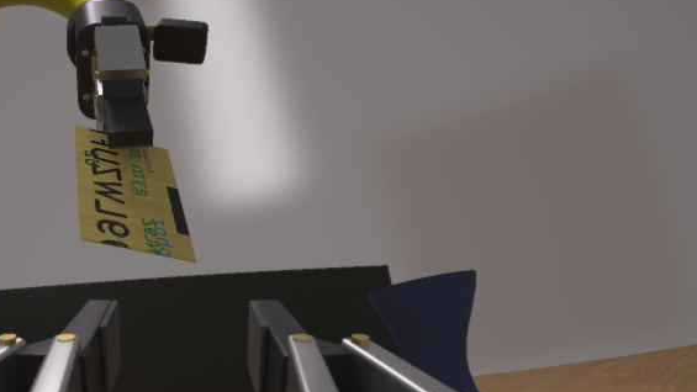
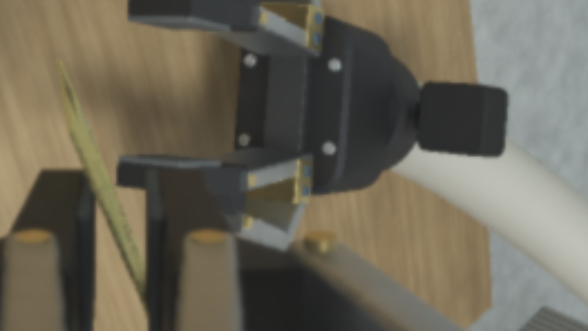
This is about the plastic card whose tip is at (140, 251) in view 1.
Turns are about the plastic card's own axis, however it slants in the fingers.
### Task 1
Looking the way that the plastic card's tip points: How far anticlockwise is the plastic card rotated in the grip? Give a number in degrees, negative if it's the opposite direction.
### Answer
22
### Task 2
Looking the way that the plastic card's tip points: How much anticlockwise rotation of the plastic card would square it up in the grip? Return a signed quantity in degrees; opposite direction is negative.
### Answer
-22
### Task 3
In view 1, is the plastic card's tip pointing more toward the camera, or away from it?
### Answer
toward
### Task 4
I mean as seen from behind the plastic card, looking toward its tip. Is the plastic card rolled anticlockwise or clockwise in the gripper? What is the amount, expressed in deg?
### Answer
22° anticlockwise
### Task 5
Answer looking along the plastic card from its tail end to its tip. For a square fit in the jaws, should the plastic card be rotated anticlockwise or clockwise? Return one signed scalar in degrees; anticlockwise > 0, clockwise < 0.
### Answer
-22
